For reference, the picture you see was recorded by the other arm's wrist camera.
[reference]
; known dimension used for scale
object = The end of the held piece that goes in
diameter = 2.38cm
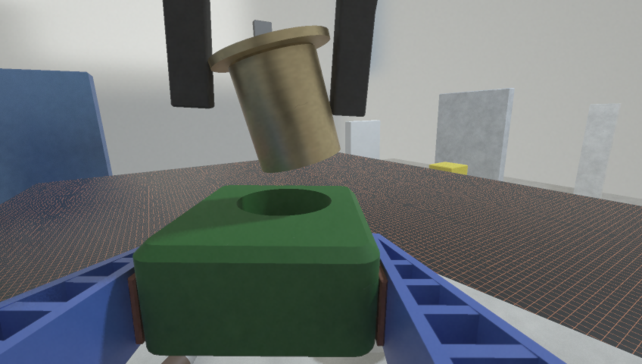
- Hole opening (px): [284, 200]
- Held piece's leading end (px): [301, 158]
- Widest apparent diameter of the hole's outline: 95 px
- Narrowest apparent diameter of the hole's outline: 27 px
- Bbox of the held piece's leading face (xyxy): [262, 146, 340, 172]
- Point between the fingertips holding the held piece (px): [273, 111]
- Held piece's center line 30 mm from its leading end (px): [270, 50]
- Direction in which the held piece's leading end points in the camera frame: [0.25, 0.92, 0.29]
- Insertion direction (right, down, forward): [-0.01, 0.98, 0.22]
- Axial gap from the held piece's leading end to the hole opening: 13.0 mm
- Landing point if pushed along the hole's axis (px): [301, 200]
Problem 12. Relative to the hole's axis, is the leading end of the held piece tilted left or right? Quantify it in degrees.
Right, 16°
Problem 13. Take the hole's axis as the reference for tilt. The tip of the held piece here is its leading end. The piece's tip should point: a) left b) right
a
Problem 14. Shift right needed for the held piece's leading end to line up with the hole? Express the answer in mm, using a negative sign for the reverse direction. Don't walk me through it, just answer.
-5.1
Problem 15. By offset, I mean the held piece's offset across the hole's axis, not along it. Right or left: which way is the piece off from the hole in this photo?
It's off to the right.
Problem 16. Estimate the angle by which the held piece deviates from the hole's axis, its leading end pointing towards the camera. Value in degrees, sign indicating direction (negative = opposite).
-3
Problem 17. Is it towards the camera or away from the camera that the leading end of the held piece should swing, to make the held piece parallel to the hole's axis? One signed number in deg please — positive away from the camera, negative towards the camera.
-3
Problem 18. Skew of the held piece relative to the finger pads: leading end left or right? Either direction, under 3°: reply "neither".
Right
